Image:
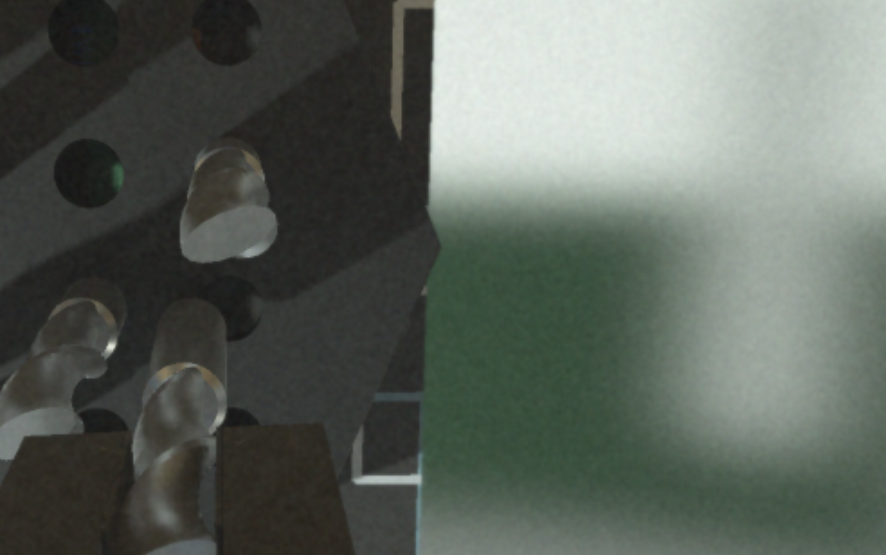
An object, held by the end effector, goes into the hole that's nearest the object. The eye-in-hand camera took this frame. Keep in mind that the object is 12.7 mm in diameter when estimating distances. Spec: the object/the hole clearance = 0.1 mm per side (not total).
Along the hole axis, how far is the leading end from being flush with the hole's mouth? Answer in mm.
Can't tell exactly when looking along the axis: probably 0 to 16 mm. A side view would settle it.

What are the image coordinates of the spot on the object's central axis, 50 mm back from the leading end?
(182, 418)

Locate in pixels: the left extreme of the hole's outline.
(195, 309)

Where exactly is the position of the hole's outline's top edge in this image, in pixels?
(229, 275)

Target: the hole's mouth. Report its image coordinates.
(229, 309)

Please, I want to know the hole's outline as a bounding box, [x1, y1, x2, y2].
[195, 275, 262, 341]

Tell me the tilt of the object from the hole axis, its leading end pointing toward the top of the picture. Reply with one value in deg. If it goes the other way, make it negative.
1

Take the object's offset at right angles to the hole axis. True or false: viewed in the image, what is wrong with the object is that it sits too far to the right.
False

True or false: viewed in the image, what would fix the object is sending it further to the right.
True

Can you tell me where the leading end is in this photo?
(191, 329)

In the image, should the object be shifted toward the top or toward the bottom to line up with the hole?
Toward the top

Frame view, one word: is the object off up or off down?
down

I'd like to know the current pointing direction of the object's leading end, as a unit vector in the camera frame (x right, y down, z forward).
[-0.01, -0.24, 0.97]

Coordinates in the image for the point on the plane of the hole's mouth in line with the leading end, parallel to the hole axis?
(193, 319)

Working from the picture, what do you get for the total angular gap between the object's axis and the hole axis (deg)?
1 deg
